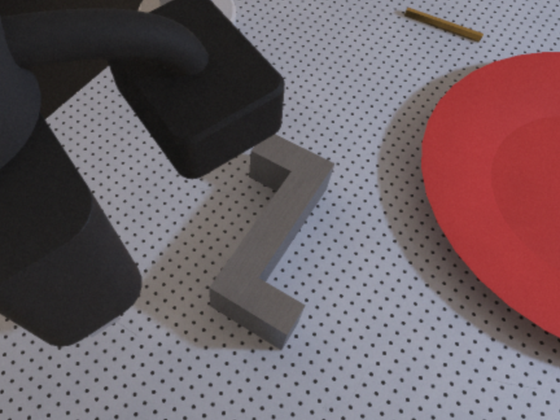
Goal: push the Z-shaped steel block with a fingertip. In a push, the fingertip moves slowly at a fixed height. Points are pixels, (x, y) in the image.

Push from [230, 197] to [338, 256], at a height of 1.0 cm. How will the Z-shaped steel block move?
It slides, and turns clockwise by about 30° (seen from above).
